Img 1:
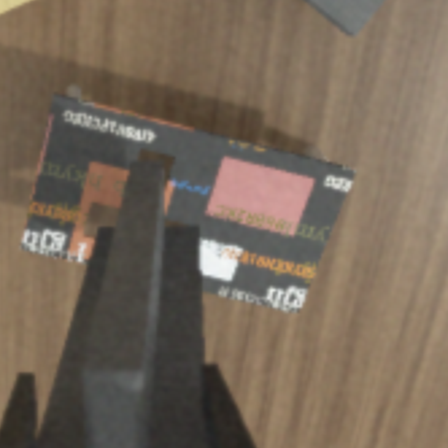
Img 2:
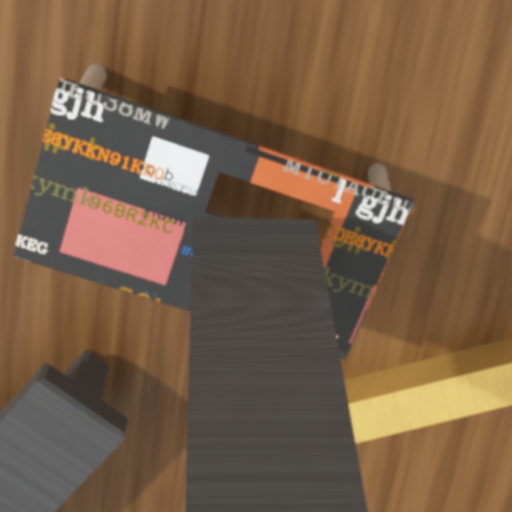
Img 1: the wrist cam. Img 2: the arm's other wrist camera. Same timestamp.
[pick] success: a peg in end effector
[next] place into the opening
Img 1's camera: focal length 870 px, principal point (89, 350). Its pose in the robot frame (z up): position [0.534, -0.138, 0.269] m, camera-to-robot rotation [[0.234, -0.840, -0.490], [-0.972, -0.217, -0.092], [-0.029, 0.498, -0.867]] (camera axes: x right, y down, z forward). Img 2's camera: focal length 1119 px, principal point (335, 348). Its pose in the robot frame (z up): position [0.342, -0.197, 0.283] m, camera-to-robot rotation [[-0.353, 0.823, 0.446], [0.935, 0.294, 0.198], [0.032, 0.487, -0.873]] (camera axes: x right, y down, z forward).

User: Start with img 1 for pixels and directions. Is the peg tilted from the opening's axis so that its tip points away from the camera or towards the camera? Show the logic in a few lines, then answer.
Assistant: If it were straight, the peg would be seen about 21° from end-on
It's seen about 17° from end-on
Its rear end leans 21 - 17 = 4° towards the camera, so its tip points away from the camera
Final answer: Away
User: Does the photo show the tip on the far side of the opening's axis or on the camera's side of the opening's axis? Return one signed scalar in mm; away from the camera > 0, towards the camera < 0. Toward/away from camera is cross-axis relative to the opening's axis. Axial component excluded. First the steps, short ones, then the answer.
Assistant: Img 1: tip at (148, 209), opening at (144, 201)
Img 2: tip at (252, 269), opening at (258, 245)
Let g be the gap along the axis, d the offset away from img 1's camera, and s the offset to the right in img 1
s ≈ 1.1 mm
In img 1 it looks 2.4 mm out along the axis: 0.35 g + 0.94 d - 0.01 s = 2.4
In img 2 it looks 5.9 mm out along the axis: 0.41 g - 0.91 d + 0.07 s = 5.9
Solving: g = 10.9 mm, d = -1.5 mm
Final answer: -1.5
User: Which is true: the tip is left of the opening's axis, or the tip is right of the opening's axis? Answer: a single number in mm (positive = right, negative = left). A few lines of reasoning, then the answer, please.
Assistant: Tip at (148, 209), opening at (144, 201)
Gap along the axis ≈ 11.0 mm
Pushed straight in, it lands at (147, 196)
Its miss has a component of 3.7 px right
Scale that way ≈ 3.48 px/mm
Offset = 3.7 / 3.48 = 1.1 mm
Final answer: 1.1
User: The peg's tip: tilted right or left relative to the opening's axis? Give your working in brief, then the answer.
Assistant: Tip at (148, 209)
50 mm back along its center line: (139, 276)
If it were straight, that would be at (155, 288)
The difference has a component of 14.4 px left
At about 4.44 px/mm, that's 14.4 / 4.44 = 3.2 mm
Its rear end leans asin(3.2 / 50) = 4° that way, so its tip points right
Final answer: Right
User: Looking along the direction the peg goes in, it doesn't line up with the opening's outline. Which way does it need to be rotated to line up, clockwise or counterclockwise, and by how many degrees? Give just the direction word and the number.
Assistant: clockwise 17
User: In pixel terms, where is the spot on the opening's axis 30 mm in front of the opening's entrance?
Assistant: (147, 242)
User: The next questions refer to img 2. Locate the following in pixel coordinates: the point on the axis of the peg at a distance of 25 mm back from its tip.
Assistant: (256, 324)
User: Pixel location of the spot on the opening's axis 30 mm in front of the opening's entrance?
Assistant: (254, 299)
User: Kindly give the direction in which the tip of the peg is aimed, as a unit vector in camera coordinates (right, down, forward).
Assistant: [-0.10, -0.54, 0.83]
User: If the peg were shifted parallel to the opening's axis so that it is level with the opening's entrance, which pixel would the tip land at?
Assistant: (253, 250)
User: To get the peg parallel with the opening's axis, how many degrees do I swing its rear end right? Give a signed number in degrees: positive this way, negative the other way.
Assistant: -4
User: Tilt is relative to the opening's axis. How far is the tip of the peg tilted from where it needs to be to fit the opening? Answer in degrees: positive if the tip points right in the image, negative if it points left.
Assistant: -4°
